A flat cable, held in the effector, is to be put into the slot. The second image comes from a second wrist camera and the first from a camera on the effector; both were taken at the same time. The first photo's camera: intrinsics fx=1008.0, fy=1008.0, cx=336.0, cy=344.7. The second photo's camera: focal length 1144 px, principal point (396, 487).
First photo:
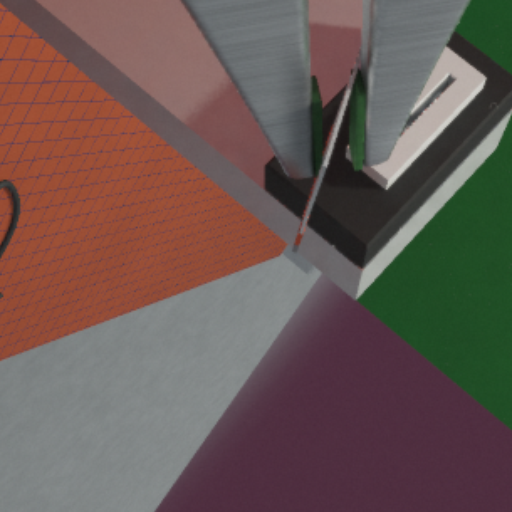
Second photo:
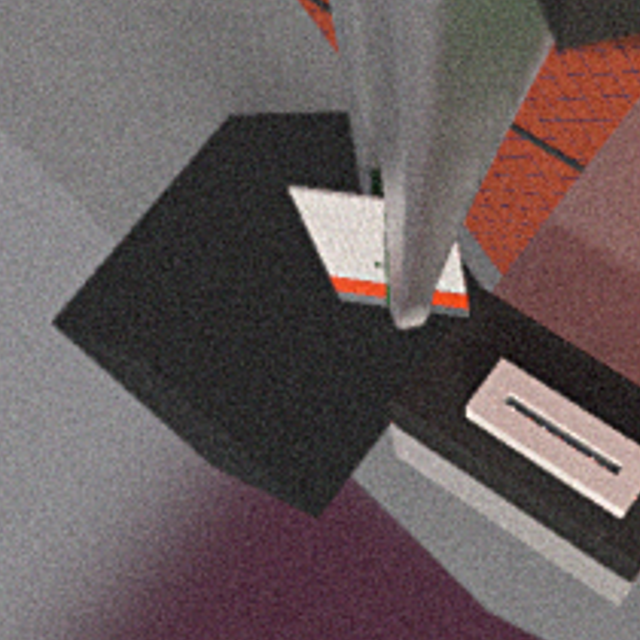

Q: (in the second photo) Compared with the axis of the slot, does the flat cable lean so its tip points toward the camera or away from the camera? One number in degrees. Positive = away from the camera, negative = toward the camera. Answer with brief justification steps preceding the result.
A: If it were straight, the flat cable would be seen about 26° from end-on
It's seen about 21° from end-on
Its rear end leans 26 - 21 = 5° toward the camera, so its tip points away from the camera
So: 5

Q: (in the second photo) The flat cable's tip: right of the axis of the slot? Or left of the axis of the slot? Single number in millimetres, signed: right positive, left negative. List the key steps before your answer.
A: Tip at (405, 306), slot at (562, 433)
Gap along the axis ≈ 8.0 mm
Pushed straight in, it lands at (407, 327)
Its miss has a component of 157.7 px left
Scale that way ≈ 6.21 px/mm
Offset = 157.7 / 6.21 = 25.4 mm
So: -25.4

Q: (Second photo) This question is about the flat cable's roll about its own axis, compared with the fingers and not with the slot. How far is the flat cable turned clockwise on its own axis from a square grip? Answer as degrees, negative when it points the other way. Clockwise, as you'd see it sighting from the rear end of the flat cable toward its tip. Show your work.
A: Across its tip, its midline runs from (342, 297) to (469, 314)
Square in the fingers, that would run from (343, 326) to (467, 285)
So it's rolled about 28° clockwise
So: 28

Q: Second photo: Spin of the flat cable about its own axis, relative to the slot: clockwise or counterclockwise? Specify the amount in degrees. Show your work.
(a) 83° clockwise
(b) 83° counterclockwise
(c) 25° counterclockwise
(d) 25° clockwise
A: Across its tip, its midline runs from (342, 297) to (469, 314)
Matched to the slot, that would run from (353, 272) to (458, 340)
So it's rolled about 25° counterclockwise
So: c

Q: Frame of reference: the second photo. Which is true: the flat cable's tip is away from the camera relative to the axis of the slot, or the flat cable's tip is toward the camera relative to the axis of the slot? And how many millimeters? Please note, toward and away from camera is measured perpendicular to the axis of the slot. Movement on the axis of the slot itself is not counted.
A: Away, 17.6 mm

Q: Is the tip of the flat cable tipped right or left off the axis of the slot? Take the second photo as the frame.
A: Right

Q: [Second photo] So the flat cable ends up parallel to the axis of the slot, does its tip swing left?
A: Yes

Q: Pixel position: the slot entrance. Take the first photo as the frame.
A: (417, 111)

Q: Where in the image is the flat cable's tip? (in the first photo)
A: (310, 199)

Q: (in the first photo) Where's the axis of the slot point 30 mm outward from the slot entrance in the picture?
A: (442, 19)

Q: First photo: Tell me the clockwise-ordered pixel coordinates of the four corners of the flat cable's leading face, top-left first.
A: (324, 148), (329, 149), (296, 252), (291, 251)

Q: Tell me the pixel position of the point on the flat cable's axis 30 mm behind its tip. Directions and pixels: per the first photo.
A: (335, 128)

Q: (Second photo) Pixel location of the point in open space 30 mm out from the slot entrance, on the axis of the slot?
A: (579, 358)

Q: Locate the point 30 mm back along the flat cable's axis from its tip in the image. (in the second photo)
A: (379, 227)

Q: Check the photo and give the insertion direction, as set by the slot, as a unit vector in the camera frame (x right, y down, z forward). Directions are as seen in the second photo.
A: [0.06, 0.29, 0.96]

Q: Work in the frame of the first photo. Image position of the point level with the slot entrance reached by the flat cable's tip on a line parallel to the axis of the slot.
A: (309, 218)
